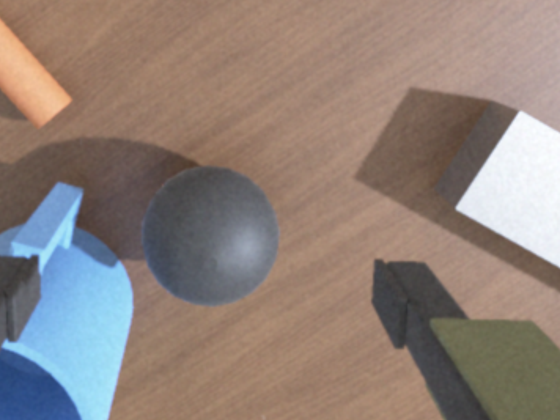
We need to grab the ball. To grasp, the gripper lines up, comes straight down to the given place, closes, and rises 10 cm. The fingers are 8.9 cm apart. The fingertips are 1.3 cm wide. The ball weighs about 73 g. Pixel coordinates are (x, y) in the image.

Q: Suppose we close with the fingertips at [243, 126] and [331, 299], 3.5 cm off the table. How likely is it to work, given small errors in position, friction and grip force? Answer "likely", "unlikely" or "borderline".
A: unlikely
